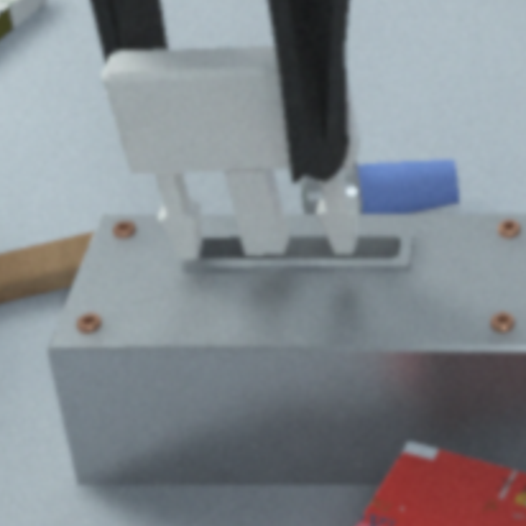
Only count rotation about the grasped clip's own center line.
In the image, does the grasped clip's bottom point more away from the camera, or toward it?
away
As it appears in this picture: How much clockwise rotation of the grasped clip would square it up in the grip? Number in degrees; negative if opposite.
28
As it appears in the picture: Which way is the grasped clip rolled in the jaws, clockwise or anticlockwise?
anticlockwise
